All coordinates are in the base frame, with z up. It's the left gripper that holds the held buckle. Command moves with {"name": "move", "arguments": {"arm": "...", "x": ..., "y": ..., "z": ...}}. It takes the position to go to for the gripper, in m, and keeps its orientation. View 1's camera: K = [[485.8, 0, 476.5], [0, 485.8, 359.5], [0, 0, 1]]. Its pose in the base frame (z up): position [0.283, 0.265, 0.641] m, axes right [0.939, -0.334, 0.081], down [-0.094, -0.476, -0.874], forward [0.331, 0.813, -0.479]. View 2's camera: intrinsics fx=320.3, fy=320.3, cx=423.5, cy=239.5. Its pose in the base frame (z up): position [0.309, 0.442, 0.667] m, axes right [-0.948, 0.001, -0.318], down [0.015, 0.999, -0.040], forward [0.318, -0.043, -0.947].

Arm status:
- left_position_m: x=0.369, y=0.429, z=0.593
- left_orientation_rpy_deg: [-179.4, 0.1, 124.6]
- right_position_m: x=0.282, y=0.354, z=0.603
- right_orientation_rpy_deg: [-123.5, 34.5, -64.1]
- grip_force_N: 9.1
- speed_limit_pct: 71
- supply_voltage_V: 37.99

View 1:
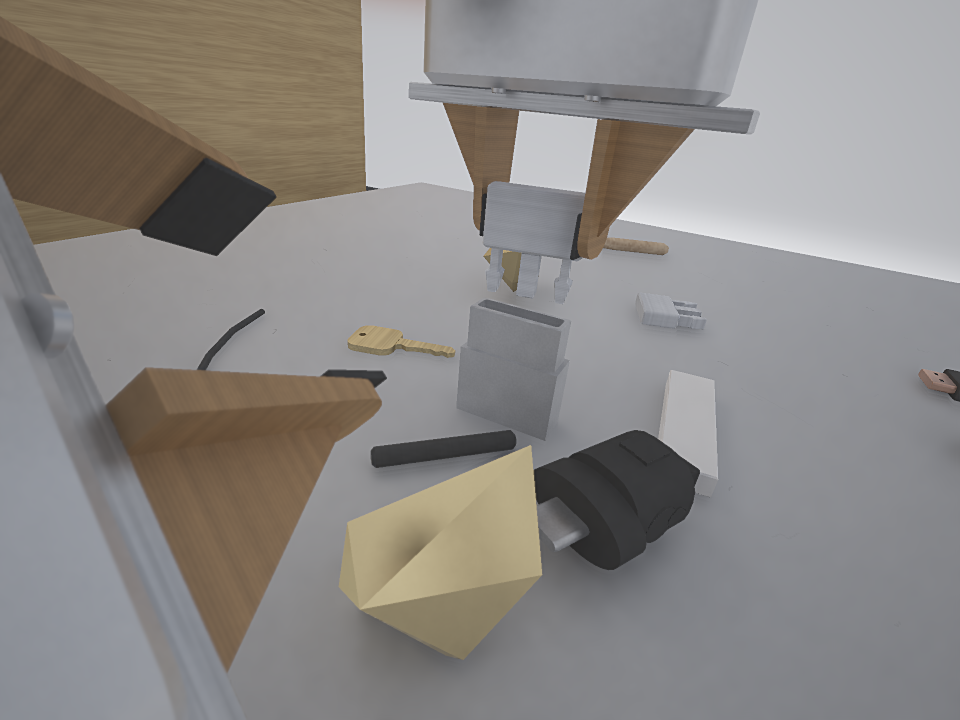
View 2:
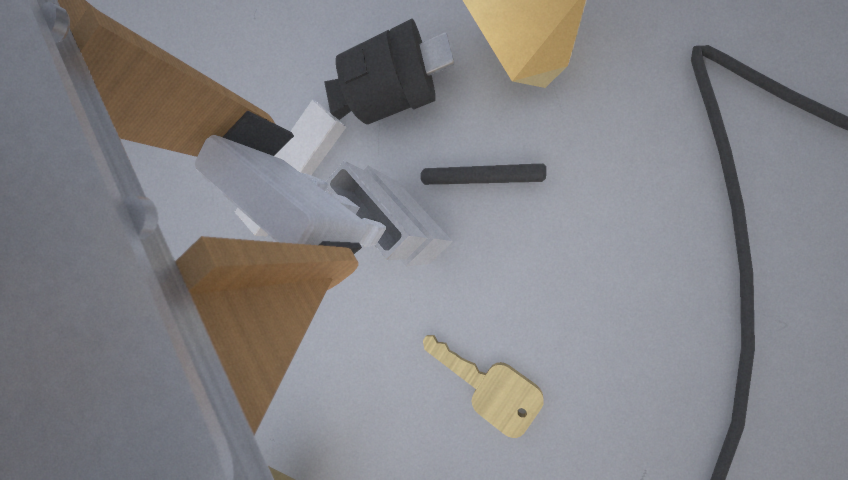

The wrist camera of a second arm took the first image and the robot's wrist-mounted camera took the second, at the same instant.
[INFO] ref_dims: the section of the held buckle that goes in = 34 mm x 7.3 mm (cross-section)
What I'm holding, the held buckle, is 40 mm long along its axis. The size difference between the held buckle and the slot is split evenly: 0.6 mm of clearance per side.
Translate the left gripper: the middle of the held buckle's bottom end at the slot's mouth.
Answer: {"name": "move", "arguments": {"arm": "left", "x": 0.367, "y": 0.427, "z": 0.586}}

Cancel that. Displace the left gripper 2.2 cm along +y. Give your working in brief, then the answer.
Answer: Now at x=0.369, y=0.429, z=0.593
Move by x=0.000, y=0.022, z=0.000
x: 0.369 + 0.000 = 0.369
y: 0.429 + 0.022 = 0.451
z: 0.593 + 0.000 = 0.593
=> {"name": "move", "arguments": {"arm": "left", "x": 0.369, "y": 0.451, "z": 0.593}}
